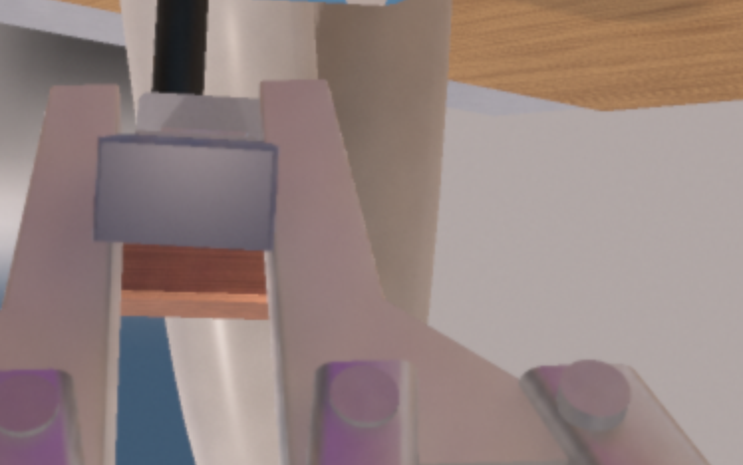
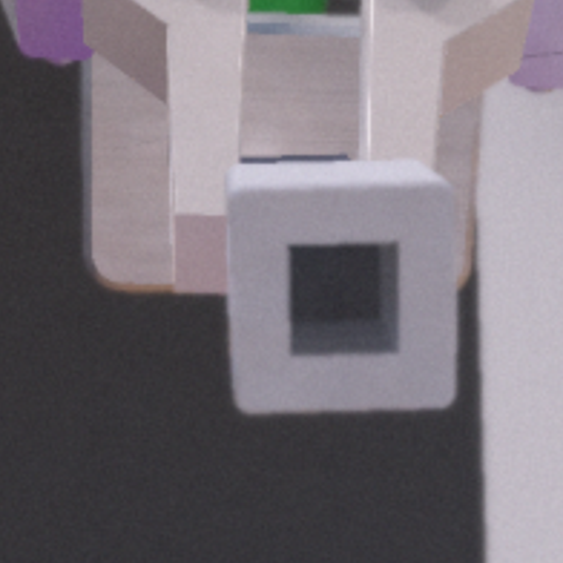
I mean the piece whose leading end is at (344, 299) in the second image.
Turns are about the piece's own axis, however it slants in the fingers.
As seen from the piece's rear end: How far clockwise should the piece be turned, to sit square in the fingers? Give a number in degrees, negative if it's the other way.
-5
